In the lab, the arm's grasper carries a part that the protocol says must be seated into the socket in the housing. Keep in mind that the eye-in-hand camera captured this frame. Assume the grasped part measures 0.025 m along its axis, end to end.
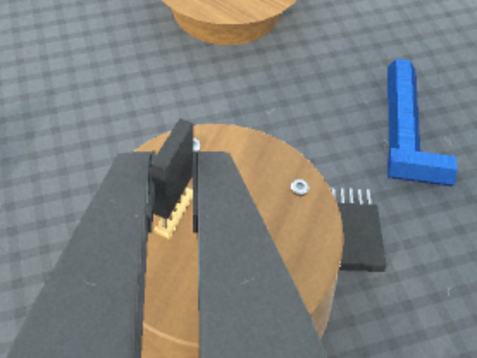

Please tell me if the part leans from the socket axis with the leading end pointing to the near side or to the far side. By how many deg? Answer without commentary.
0°
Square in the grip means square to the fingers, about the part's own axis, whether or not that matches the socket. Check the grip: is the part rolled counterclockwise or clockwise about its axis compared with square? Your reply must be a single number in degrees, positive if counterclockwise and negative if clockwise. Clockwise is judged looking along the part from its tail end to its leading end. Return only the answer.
-26
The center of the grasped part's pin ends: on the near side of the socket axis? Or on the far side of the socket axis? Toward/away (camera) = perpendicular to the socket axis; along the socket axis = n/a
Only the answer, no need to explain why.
near side
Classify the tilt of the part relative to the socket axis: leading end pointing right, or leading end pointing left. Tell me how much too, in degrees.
0°
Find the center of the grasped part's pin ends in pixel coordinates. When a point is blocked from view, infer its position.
[174, 208]
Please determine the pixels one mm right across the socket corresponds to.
4.0
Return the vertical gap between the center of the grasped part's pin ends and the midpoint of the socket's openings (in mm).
9.4 mm
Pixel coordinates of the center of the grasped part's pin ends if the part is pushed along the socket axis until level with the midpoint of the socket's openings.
[175, 231]
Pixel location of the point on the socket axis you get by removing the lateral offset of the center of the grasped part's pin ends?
[174, 186]
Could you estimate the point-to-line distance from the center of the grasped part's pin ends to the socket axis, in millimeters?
6.1 mm
